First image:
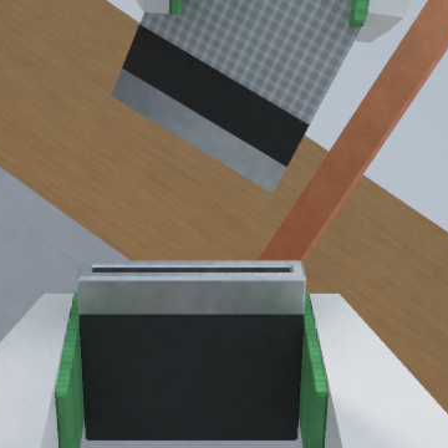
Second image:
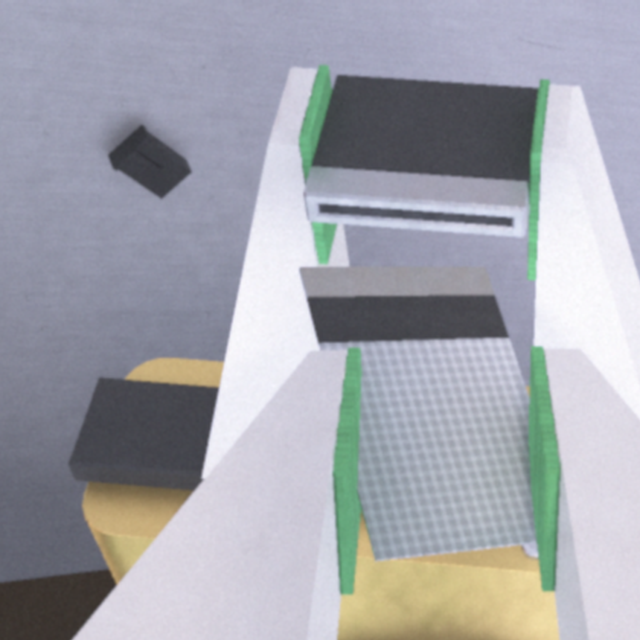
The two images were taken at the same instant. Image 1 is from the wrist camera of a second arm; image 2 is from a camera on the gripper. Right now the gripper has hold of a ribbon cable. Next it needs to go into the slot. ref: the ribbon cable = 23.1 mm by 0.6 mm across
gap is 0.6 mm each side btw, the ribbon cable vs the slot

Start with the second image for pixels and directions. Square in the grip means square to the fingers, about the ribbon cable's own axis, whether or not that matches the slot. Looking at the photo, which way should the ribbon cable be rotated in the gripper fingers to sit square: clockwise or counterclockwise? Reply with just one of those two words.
counterclockwise
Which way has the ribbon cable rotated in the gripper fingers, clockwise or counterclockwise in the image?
Clockwise
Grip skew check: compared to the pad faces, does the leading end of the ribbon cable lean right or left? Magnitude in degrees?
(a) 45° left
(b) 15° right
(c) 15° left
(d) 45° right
c
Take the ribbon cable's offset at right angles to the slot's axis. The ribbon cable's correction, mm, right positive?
1.0 mm
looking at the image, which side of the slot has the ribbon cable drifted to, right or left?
left
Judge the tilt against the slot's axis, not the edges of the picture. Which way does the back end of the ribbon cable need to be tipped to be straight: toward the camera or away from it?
The back end needs to be tipped toward the camera.
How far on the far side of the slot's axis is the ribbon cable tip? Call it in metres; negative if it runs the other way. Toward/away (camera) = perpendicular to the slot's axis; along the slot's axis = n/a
-0.0053
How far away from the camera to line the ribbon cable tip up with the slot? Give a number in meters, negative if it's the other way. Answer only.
0.0053
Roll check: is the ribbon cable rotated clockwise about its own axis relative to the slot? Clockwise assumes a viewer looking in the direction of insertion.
Yes
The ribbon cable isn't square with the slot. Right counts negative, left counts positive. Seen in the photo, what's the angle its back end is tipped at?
-24°
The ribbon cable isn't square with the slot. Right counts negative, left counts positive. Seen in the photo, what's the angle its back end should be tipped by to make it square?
24°
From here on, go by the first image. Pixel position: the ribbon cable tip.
(191, 143)
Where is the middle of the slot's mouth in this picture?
(191, 268)
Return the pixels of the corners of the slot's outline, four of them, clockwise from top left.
(93, 265), (290, 265), (291, 271), (91, 271)
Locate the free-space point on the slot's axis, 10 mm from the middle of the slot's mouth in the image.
(191, 191)
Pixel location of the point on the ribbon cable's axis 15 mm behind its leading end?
(241, 36)
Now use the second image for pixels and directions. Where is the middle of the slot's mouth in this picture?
(414, 216)
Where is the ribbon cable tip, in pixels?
(395, 268)
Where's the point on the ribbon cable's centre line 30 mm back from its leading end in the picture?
(465, 502)
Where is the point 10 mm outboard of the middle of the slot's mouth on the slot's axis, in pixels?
(402, 274)
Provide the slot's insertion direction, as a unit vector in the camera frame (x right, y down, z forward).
[0.10, -0.77, 0.63]
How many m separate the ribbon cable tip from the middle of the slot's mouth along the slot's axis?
0.0141 m
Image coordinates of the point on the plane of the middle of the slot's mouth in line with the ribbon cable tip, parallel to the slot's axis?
(412, 184)
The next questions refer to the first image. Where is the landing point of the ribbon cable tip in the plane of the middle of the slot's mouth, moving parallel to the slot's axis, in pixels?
(191, 249)
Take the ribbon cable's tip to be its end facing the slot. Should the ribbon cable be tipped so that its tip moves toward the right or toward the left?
Its tip should move toward the right.
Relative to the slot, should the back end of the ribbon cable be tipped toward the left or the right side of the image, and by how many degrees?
Toward the left side, 22 degrees
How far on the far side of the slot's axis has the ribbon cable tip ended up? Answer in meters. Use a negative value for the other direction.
0.0054
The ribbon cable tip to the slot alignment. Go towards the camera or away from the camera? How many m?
Towards, 0.0054 m
